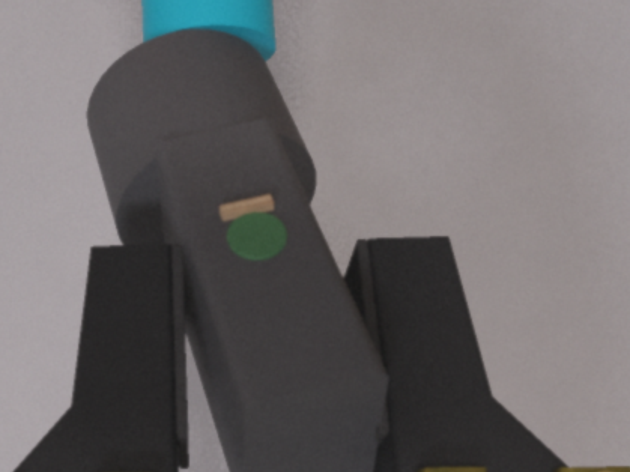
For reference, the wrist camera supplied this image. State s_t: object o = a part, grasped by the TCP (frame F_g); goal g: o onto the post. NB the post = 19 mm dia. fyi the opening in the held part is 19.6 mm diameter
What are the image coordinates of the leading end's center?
[179, 103]
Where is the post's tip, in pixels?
[209, 52]
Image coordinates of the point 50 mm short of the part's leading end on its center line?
[290, 399]
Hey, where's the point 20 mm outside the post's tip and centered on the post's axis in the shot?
[216, 186]
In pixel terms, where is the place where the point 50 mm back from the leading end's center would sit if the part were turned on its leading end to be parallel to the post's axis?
[193, 464]
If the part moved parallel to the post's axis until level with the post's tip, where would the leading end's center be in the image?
[177, 60]
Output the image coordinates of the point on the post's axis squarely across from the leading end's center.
[211, 95]
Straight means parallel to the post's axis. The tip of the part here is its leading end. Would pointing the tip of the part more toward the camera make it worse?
No
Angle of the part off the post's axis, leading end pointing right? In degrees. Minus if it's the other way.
-13
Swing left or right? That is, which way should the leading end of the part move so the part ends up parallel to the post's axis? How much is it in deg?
Right, 13°
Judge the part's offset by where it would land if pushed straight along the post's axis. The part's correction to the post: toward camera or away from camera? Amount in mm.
Toward camera, 2 mm.
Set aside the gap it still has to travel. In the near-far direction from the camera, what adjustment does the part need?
Move it nearer the camera.
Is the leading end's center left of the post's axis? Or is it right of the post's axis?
Left
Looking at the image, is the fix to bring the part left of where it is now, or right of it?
The fix is to bring it right.
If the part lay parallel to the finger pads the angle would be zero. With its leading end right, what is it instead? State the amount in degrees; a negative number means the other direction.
-13
